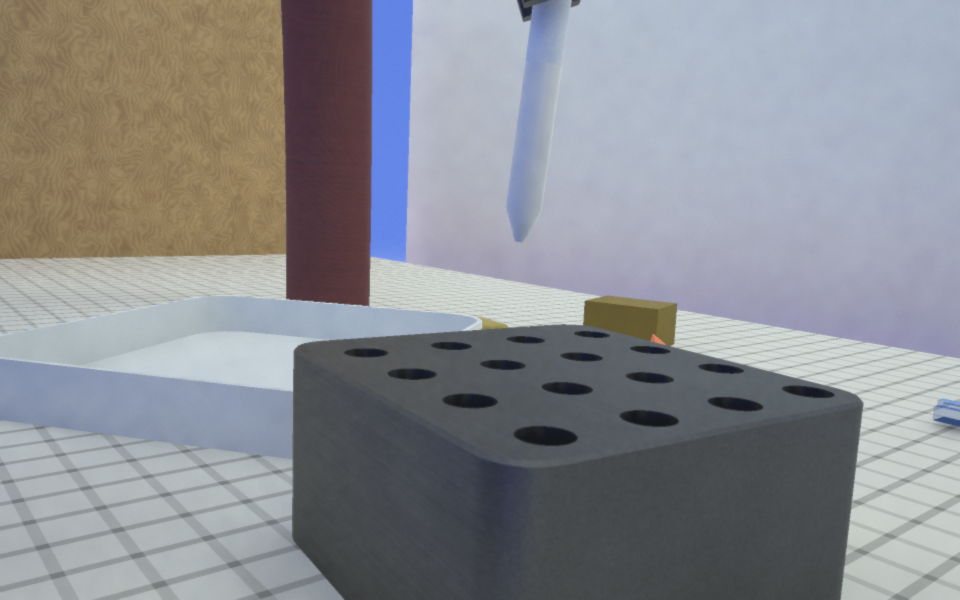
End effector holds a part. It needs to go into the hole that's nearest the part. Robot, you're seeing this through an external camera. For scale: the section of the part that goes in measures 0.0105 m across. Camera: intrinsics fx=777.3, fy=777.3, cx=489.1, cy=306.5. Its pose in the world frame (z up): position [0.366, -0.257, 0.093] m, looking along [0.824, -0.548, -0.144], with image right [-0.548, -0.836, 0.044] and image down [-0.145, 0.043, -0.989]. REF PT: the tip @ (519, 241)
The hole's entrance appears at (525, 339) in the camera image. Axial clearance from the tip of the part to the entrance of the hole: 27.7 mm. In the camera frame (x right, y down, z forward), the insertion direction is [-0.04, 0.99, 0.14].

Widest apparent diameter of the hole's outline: 39 px
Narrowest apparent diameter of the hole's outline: 7 px
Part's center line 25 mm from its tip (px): (531, 155)
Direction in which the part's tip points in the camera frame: [-0.13, 0.98, 0.13]
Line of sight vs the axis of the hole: 79°
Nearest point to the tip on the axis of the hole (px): (530, 243)
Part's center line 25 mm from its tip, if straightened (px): (523, 154)
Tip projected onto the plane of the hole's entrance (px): (514, 335)
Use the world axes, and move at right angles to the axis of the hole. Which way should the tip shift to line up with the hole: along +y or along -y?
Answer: +y
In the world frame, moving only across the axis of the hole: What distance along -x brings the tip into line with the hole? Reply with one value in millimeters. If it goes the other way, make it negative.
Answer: 6.9
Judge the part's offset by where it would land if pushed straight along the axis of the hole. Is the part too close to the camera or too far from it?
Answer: Too far
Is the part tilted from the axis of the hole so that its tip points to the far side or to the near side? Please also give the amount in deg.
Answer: 1° to the near side
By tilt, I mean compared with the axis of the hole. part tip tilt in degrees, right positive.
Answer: -5
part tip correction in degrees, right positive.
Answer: 5
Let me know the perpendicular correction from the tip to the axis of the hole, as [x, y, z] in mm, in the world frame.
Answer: [-6.9, 0.8, 0.0]
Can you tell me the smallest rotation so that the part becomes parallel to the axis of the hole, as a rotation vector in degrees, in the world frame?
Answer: [-5, 2, 0]
